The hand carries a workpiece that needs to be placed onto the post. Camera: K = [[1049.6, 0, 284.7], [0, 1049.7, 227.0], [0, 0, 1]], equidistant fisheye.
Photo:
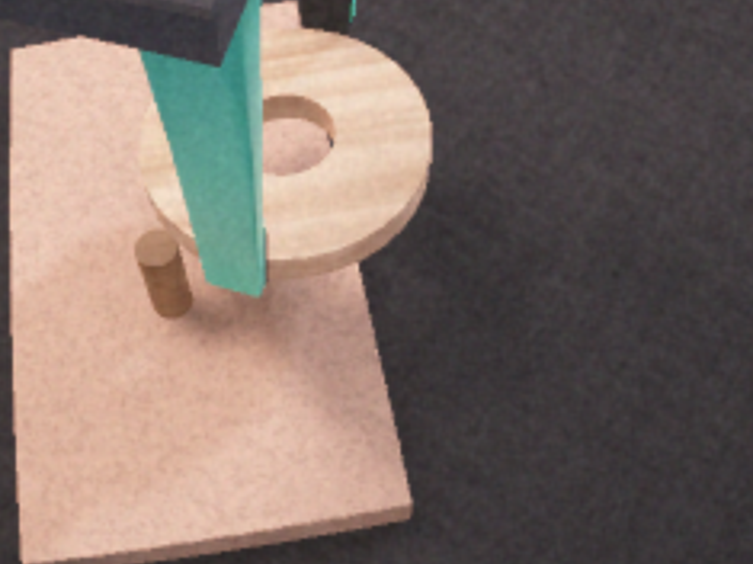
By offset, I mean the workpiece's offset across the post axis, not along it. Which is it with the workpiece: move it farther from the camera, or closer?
Move it closer to the camera, 10.6 mm.
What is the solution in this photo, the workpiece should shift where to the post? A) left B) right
A
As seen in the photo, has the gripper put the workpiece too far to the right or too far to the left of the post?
It has put it too far to the right.
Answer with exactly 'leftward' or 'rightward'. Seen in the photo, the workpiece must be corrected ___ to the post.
leftward
